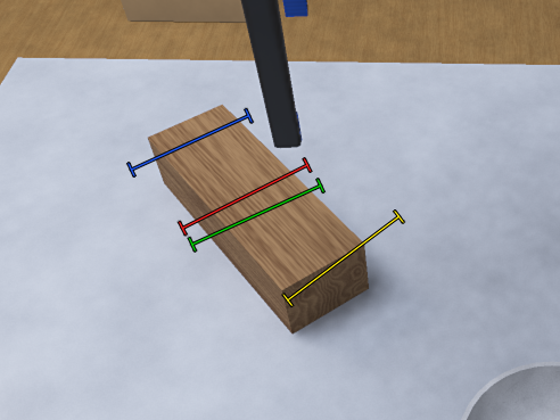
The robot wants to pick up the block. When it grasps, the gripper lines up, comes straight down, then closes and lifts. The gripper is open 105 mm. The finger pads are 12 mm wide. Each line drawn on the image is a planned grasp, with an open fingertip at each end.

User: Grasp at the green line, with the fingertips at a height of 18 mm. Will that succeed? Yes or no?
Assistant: Yes
